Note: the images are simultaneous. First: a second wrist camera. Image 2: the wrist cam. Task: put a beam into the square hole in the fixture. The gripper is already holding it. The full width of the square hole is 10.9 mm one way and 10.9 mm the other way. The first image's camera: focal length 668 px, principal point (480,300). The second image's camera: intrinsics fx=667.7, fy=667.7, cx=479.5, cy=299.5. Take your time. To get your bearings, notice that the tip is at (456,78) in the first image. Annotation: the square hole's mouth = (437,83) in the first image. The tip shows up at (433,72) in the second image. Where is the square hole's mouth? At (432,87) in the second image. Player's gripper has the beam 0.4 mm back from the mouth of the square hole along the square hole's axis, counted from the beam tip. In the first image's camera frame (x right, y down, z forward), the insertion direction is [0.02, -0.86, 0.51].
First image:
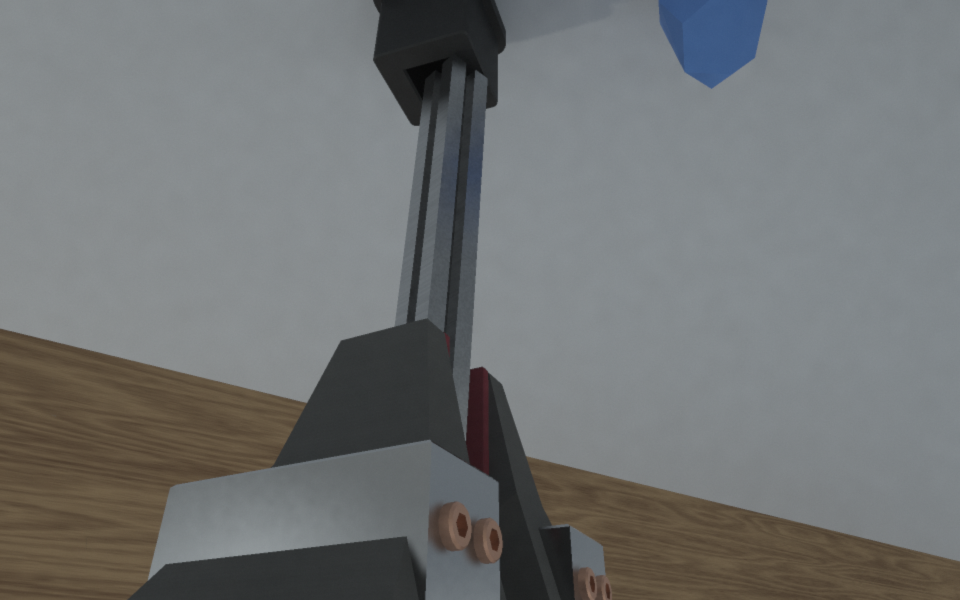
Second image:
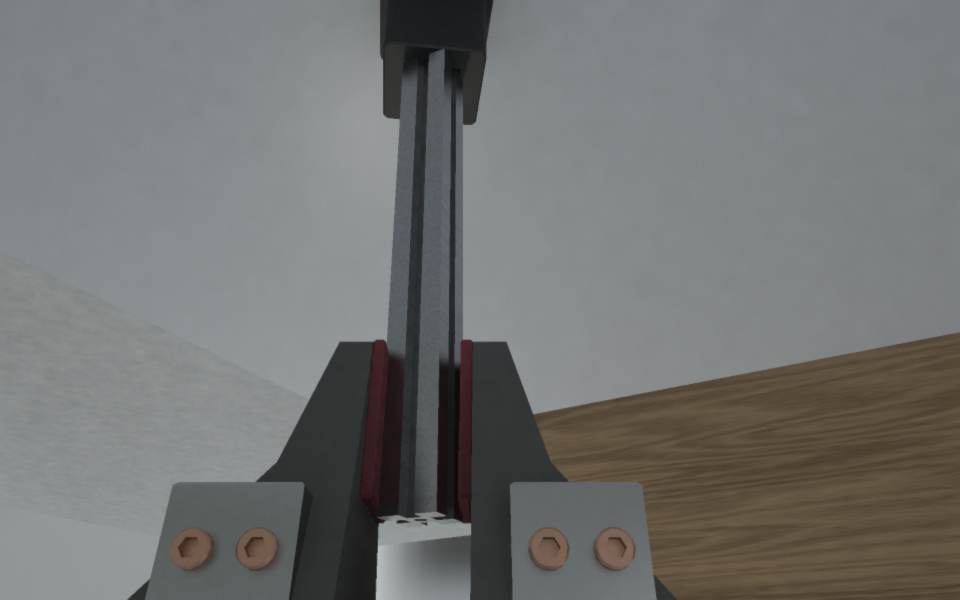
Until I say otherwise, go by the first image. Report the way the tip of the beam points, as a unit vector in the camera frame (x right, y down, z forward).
[0.05, -0.87, 0.49]

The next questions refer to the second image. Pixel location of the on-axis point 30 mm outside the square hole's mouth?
(428,189)

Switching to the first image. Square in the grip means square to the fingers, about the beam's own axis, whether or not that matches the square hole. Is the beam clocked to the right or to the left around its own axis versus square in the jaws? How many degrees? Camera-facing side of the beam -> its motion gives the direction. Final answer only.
22° left

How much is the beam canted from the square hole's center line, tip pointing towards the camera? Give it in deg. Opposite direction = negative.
+1

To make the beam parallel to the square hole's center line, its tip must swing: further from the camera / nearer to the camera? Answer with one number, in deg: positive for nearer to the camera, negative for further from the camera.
-1

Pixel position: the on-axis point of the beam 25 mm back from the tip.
(448,164)

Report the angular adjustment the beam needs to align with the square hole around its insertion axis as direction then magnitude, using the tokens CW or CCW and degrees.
CW 29

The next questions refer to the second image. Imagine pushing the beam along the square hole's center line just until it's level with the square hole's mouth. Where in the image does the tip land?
(433,71)

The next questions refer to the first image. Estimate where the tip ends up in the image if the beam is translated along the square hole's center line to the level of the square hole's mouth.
(456,77)

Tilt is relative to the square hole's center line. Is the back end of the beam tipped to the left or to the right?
left

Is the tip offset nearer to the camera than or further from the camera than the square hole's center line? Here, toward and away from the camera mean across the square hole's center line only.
nearer

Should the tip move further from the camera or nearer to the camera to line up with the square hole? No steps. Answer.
further

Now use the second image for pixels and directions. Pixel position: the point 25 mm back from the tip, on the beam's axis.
(431,159)

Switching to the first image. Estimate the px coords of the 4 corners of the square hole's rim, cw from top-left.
(405,71), (450,58), (467,94), (424,106)

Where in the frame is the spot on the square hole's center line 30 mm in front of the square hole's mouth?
(429,185)
